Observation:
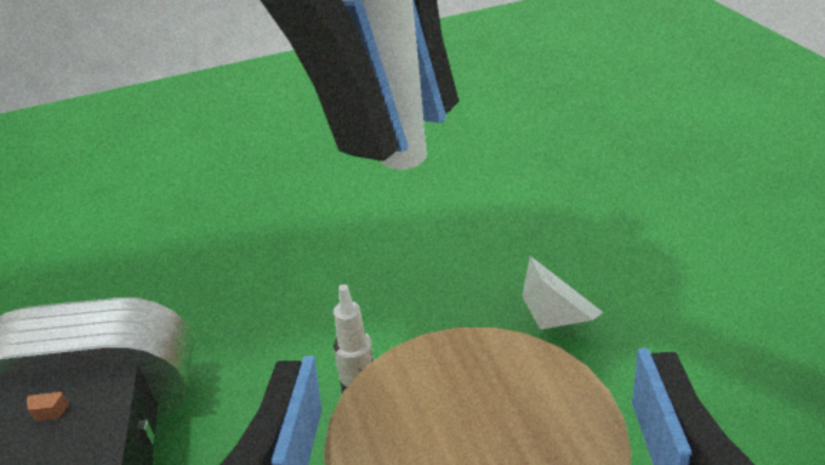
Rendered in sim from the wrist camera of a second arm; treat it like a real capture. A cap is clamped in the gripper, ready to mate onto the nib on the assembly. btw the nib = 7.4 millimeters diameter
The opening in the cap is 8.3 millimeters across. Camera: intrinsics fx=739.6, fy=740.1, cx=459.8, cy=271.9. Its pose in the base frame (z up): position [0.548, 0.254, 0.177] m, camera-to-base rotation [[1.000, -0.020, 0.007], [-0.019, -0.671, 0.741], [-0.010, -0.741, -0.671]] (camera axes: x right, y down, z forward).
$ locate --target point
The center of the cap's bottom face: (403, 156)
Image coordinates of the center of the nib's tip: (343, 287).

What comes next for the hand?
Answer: Tilt the cap's top 2.4° right and 2.5° away from the camera, pivoting on its lower end. Move the cap 18.3 mm left and 15.9 mm toward the camera. Then push it straight on.

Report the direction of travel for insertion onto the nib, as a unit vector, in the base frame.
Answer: [0.00, 0.00, -1.00]

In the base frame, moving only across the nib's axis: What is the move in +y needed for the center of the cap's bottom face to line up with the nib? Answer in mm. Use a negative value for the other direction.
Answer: -18.3

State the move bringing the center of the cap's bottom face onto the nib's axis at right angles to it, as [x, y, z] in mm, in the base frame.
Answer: [-16.0, -18.3, 0.0]

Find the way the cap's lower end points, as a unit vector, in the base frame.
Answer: [0.04, 0.05, -1.00]

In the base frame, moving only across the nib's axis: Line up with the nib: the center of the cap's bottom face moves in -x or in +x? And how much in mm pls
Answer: 16.0 mm -x
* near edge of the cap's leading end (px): (405, 170)
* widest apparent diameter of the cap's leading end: 47 px
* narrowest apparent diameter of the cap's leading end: 28 px
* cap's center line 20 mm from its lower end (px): (394, 83)
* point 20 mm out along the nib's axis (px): (333, 224)
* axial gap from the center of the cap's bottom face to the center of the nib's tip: 26.5 mm
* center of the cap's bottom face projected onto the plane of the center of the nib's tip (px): (409, 239)
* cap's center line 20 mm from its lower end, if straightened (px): (397, 81)
